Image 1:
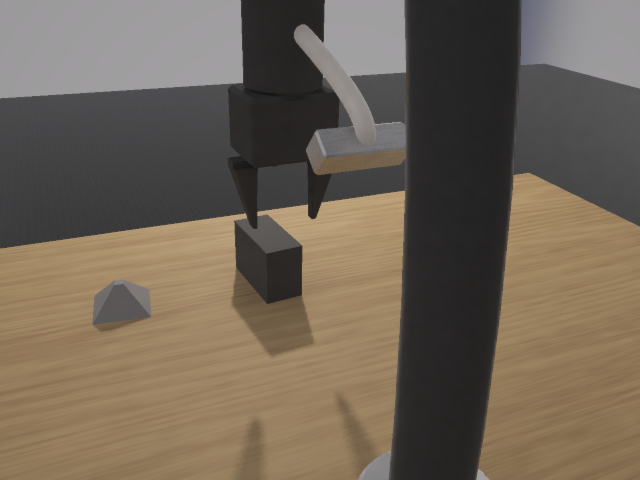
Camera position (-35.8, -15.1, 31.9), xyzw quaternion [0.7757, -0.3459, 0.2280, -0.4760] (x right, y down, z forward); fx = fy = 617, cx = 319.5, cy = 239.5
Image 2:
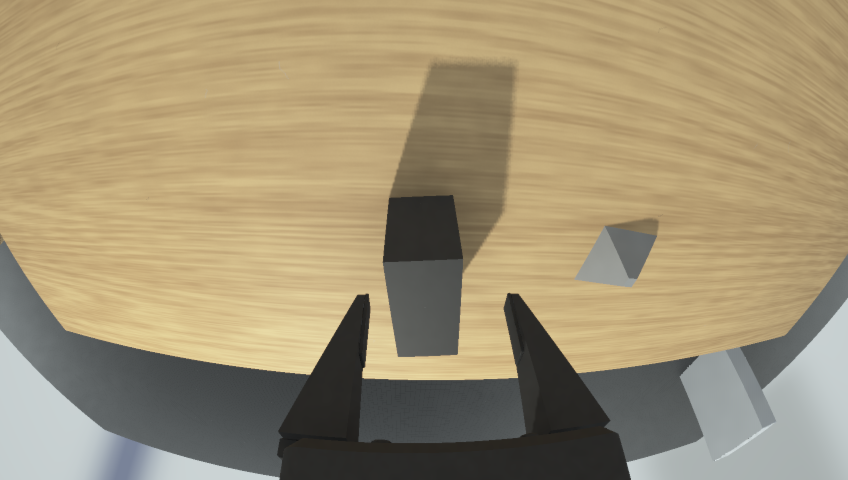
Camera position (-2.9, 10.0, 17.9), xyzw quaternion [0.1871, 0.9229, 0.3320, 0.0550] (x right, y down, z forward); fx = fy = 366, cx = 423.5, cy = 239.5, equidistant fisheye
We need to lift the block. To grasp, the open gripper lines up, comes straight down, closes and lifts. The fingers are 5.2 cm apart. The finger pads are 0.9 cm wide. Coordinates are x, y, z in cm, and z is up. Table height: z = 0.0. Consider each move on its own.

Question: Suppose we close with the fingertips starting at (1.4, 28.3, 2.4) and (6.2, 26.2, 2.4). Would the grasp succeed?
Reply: Yes.

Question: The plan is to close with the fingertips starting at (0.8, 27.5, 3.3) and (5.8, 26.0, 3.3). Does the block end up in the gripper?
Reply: Yes

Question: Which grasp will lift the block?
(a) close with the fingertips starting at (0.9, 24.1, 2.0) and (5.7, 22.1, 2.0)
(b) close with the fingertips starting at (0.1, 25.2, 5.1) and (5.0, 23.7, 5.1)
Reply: (b)

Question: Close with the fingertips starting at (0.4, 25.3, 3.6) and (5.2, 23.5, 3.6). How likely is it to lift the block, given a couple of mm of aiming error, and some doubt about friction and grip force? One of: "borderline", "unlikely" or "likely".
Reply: likely

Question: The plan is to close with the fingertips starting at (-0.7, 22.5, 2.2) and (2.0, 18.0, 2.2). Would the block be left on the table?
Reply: Yes

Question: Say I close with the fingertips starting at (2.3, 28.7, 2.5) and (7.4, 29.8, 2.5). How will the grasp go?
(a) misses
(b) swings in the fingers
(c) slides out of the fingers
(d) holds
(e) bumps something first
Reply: e
